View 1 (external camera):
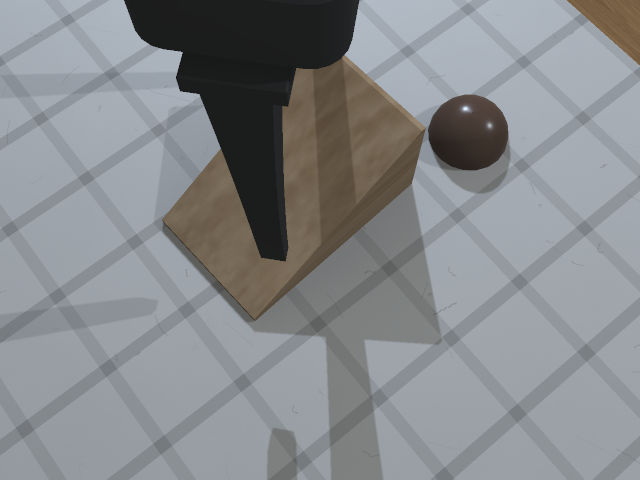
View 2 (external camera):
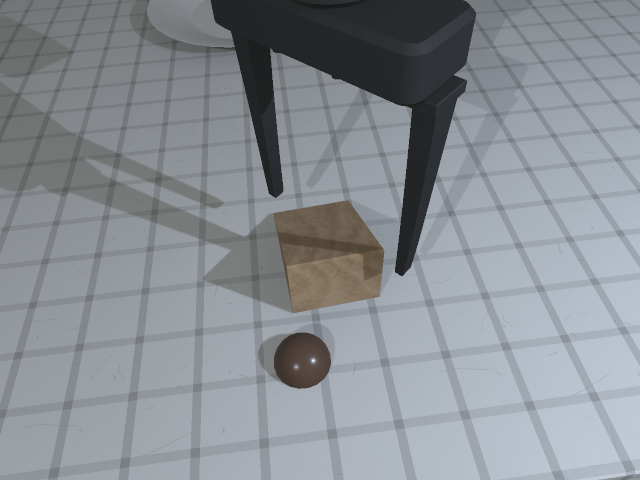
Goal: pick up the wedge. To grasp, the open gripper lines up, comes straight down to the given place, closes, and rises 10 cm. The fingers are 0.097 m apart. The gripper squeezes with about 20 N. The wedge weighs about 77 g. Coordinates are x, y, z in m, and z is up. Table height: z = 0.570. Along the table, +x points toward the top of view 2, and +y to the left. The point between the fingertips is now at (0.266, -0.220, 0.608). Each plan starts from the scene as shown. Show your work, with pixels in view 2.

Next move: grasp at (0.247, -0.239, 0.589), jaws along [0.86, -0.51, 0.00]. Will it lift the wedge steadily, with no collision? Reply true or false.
Open fingertips: (328, 329) and (399, 221)
Their height above the table: 0.019 m
Way in: clear.
The fingers overlap it by 0.028 m from their tips.
They meet a corner or a slope.
That's too steep for friction to hold.
Answer: false

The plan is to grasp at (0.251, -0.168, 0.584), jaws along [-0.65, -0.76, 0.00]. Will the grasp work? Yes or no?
Open fingertips: (207, 237) and (312, 314)
Their height above the table: 0.014 m
Way in: clear.
The fingers overlap it by 0.033 m from their tips.
They only catch its edge, so the first finger pushes it aside.
Answer: No
